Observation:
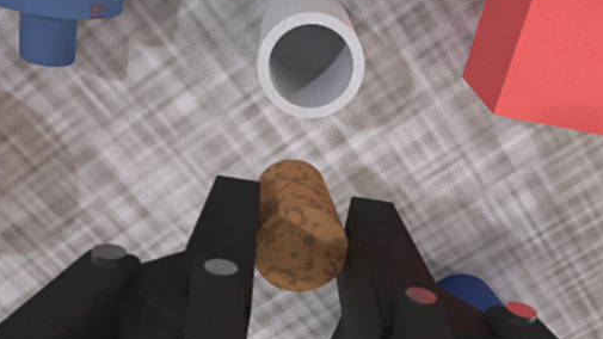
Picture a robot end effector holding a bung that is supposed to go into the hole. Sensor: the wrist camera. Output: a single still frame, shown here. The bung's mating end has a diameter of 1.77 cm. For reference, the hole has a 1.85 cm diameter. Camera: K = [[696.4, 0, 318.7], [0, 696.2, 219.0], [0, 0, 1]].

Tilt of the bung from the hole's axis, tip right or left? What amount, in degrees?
3 degrees left
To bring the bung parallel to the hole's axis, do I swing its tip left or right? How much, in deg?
3 degrees right
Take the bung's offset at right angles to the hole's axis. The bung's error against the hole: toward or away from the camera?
Away
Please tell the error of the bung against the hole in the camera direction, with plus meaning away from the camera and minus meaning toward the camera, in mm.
+28.2 mm
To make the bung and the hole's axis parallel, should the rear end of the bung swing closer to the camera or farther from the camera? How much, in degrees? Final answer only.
1 degree farther
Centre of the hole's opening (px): (311, 67)
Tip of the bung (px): (291, 192)
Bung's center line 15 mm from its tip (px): (295, 220)
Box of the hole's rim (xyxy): [268, 24, 353, 107]
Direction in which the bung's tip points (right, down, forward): [-0.10, -0.44, 0.89]
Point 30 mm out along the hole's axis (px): (318, 112)
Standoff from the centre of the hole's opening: 2.7 mm
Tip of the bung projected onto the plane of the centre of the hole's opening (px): (290, 187)
